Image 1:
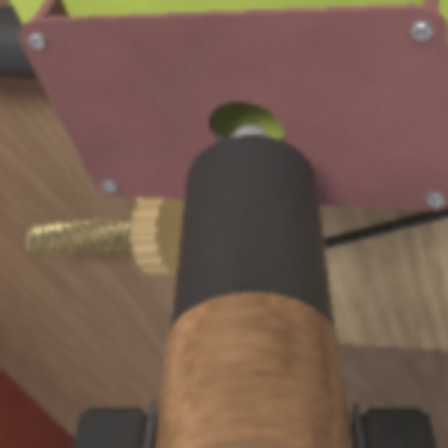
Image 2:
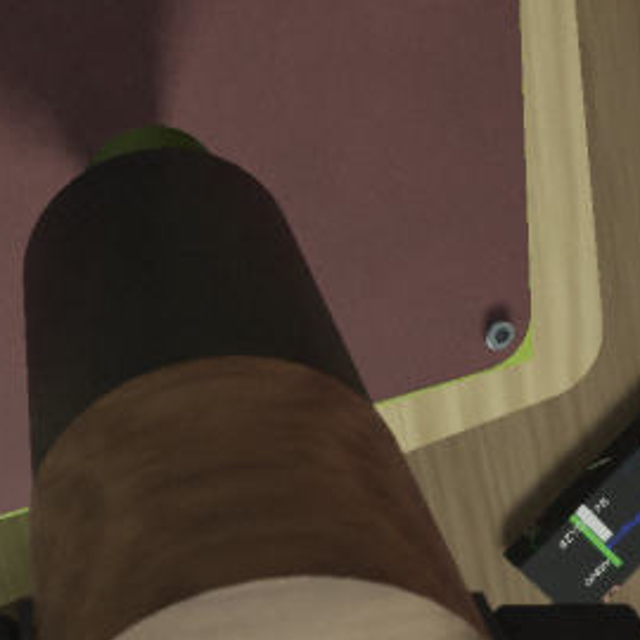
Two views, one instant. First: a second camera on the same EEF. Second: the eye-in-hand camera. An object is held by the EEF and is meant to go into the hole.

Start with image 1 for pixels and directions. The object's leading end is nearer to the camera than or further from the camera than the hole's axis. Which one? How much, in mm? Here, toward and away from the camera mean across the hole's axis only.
nearer, 0.3 mm
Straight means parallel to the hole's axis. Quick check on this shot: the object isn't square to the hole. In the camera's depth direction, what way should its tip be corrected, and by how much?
Toward the camera, 12°
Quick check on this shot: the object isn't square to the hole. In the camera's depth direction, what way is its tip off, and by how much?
Away from the camera, 12°
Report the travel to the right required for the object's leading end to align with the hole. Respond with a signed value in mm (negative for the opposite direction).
-1.8
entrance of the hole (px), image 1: (245, 128)
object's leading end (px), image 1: (250, 139)
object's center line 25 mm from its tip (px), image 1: (251, 216)
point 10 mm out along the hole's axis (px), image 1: (237, 160)
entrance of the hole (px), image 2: (149, 202)
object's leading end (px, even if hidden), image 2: (143, 209)
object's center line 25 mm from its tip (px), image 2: (169, 317)
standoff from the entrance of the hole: 3.1 mm
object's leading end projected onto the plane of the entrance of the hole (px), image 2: (135, 202)
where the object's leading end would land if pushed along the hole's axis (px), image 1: (253, 129)
